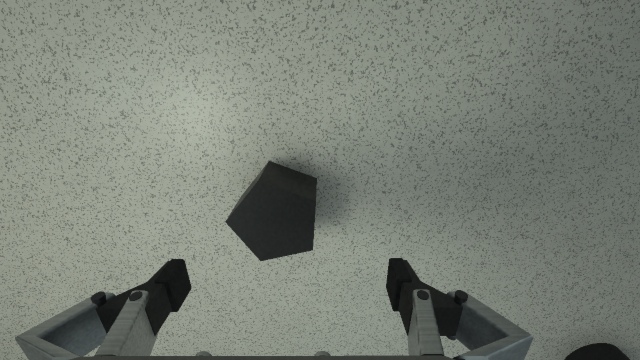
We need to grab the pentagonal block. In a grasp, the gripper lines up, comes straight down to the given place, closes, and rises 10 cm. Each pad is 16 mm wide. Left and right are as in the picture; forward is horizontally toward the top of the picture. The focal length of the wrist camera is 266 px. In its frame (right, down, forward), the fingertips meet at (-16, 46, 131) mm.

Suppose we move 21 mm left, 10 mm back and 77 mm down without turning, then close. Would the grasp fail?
No.

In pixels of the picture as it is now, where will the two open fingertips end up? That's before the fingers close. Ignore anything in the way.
(209, 213) and (336, 212)

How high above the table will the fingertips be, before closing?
24 mm
